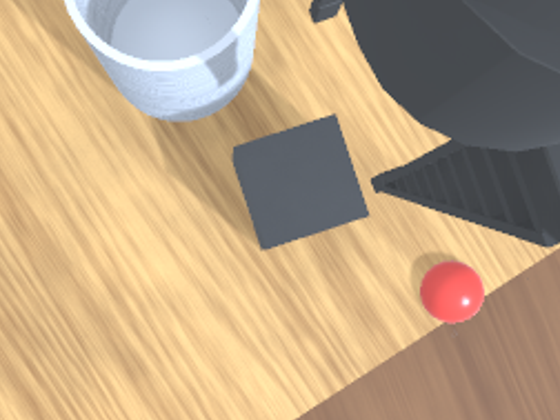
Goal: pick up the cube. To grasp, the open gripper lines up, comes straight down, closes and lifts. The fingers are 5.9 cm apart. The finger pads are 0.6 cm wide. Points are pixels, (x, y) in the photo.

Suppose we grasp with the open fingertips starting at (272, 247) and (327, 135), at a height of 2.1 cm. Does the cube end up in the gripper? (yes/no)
no
